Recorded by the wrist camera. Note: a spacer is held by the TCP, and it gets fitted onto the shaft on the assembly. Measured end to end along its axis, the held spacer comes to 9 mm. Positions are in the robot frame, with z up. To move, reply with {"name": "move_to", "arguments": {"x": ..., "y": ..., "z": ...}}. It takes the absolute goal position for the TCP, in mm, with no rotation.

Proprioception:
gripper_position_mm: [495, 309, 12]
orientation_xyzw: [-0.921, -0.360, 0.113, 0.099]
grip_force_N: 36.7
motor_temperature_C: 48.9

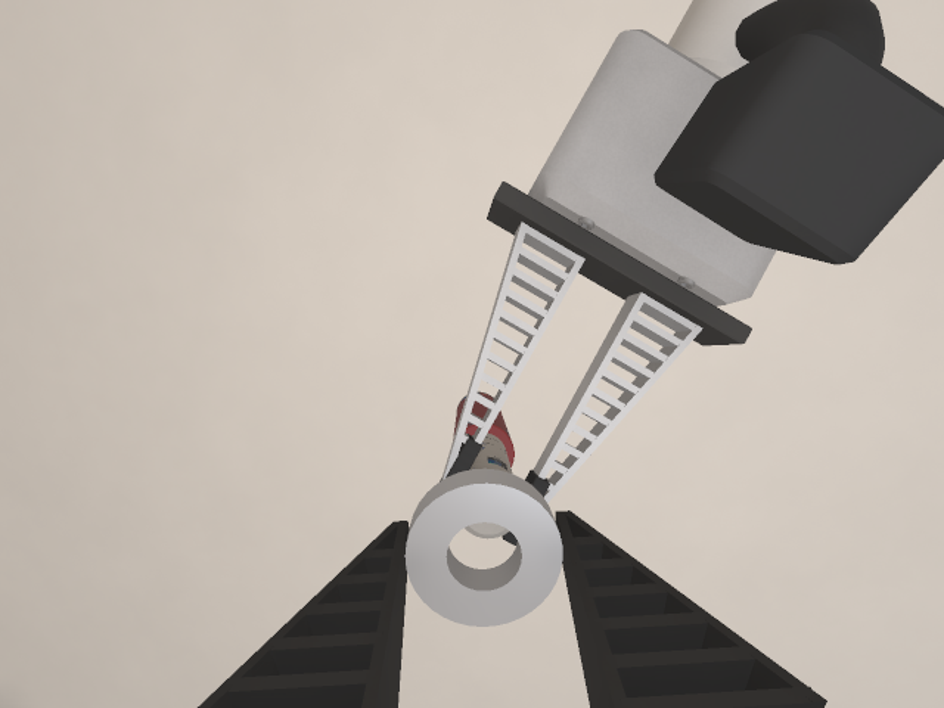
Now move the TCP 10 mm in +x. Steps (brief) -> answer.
Now at [495, 309, 12]
Move by [10, 0, 0]
x: 495 + 10 = 505
y: 309 + 0 = 309
z: 12 + 0 = 12
So: {"name": "move_to", "arguments": {"x": 505, "y": 309, "z": 12}}
